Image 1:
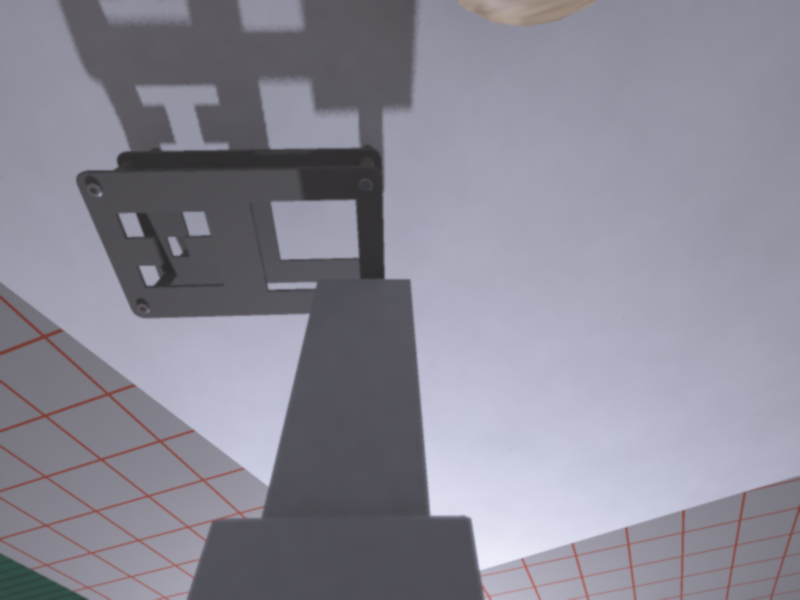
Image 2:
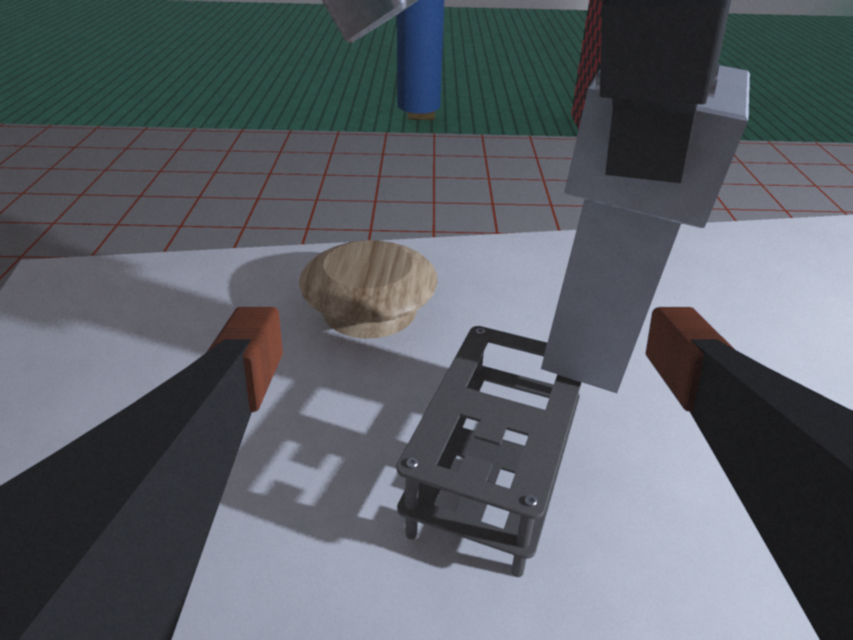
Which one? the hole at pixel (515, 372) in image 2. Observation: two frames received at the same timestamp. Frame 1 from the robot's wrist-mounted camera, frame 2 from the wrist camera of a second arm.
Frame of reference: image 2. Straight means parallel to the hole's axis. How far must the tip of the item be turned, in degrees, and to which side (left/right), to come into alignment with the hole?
4 degrees, right
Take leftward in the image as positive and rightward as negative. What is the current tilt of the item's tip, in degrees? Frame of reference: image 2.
4°
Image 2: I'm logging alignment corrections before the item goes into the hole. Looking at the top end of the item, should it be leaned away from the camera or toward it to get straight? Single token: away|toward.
away
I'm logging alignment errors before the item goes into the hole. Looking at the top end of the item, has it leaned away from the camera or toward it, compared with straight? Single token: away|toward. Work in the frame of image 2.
toward
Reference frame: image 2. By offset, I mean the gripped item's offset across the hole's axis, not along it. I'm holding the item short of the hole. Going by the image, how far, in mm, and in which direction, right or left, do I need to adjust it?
28.7 mm, left
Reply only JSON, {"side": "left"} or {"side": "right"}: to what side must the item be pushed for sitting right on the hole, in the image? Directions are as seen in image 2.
{"side": "left"}
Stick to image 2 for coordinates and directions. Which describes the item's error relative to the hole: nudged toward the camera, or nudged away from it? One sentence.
It's nudged away from the camera.
